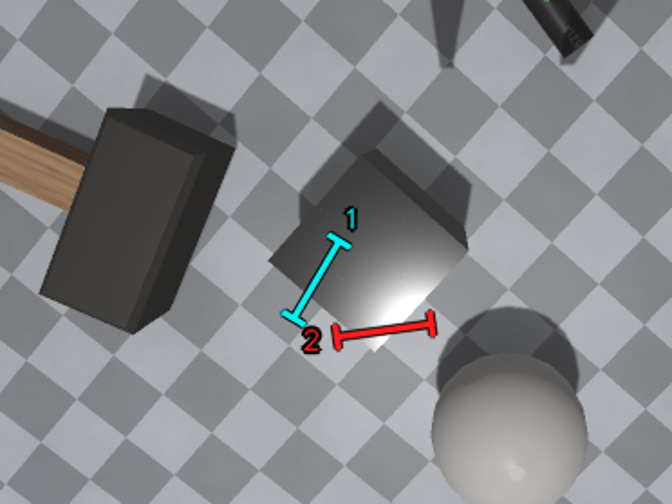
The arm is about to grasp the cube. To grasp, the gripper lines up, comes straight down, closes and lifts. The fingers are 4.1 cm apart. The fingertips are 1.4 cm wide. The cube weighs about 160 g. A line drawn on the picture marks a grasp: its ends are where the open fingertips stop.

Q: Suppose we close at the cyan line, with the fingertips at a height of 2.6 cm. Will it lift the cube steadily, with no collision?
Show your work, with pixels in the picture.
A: Open fingertips: (293, 318) and (339, 241)
Way in: a finger hits the cube at (312, 244).
Answer: No.
